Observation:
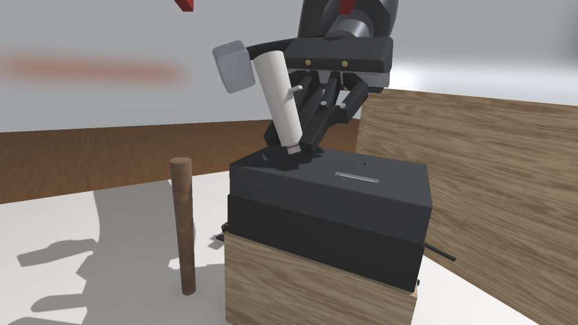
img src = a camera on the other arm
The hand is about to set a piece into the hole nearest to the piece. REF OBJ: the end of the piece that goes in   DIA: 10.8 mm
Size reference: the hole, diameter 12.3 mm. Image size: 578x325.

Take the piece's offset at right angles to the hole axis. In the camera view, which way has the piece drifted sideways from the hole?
To the right
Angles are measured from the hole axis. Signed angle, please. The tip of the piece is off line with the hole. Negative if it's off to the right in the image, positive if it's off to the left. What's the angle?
-19.9°
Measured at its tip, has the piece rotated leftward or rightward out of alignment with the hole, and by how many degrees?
Rightward, 19.9°
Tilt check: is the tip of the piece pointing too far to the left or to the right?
right
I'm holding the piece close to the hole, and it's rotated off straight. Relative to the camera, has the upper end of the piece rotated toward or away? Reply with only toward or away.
away
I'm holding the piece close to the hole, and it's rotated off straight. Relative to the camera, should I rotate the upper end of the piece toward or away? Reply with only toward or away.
toward
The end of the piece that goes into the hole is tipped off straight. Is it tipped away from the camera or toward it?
toward
